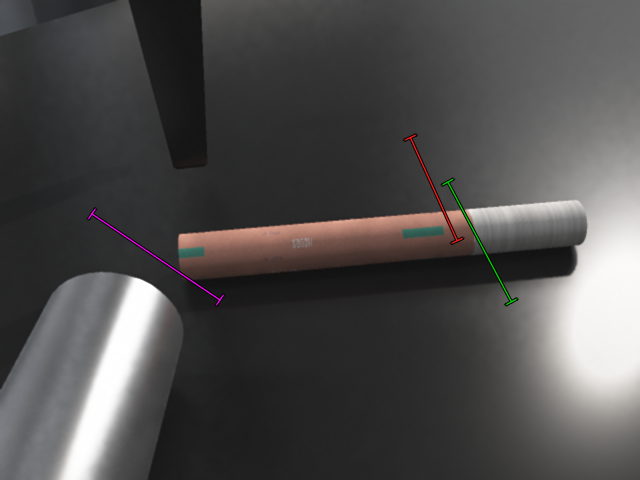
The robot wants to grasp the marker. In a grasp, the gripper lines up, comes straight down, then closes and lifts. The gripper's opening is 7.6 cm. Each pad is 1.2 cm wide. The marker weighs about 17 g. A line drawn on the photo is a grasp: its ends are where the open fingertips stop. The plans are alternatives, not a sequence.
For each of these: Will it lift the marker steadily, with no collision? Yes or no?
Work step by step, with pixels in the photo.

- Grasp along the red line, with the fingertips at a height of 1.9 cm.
Open fingertips: [410, 137] and [457, 240]
Way in: clear.
Between the pads: nothing. They close 0.3 cm short of it.
Answer: No

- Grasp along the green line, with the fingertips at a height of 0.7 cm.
Open fingertips: [447, 182] and [511, 301]
Way in: clear.
The fingers overlap it by 0.9 cm from their tips.
Width at the pads: 1.5 cm
Once gripped, the pads press on it head-on.
Weight: about 17 g
Center of mass: [384, 239], 3.1 cm horizontally from the middle of where it's gripped
The pads can hold that.
Answer: Yes
